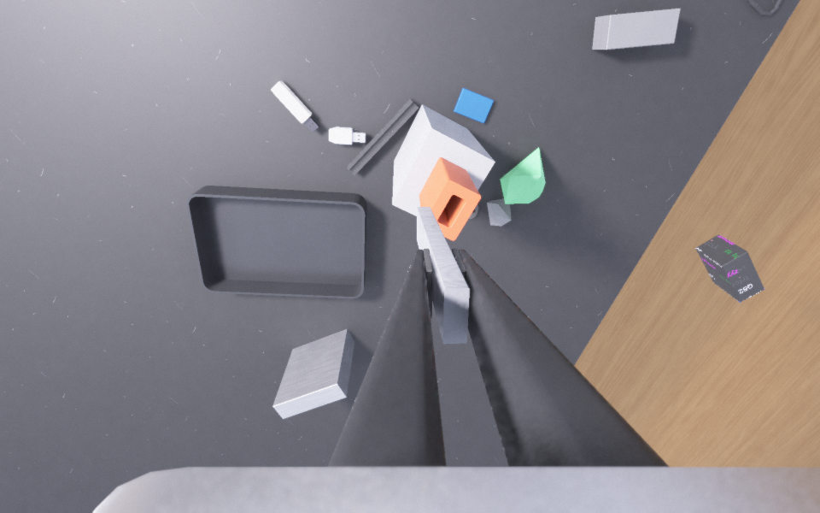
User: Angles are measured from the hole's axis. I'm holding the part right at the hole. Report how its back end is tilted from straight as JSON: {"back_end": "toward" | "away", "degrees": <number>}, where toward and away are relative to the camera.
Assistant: {"back_end": "toward", "degrees": 7}

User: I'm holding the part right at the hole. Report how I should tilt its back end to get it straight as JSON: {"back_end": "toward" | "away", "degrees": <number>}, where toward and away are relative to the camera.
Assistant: {"back_end": "away", "degrees": 7}

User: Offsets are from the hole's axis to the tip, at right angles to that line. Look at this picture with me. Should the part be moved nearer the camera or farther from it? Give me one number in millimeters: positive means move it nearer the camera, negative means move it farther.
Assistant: -11.8 mm

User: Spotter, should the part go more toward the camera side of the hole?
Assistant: No

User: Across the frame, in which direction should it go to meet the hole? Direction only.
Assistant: right

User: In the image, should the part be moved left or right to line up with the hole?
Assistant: Right

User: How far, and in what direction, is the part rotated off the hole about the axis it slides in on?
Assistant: 27 degrees counterclockwise

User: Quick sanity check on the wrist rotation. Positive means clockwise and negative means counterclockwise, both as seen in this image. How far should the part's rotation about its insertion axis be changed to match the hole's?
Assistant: 27°

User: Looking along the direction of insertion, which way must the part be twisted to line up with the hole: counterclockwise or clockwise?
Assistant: clockwise

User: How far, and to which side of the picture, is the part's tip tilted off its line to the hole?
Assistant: 4° to the left
